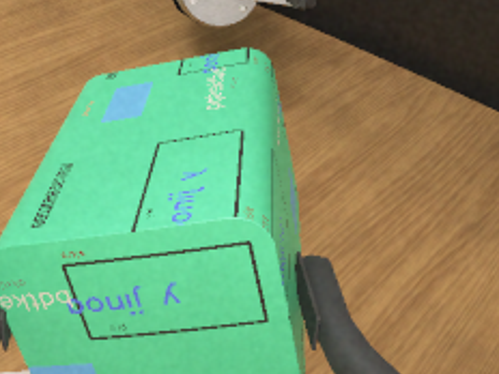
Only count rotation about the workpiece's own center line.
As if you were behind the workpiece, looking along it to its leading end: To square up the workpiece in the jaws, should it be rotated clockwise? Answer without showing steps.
yes
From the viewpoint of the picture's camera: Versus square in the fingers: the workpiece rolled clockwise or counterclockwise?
counterclockwise
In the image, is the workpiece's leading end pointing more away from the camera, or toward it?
away
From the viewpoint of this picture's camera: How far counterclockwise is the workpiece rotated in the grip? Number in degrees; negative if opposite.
+14
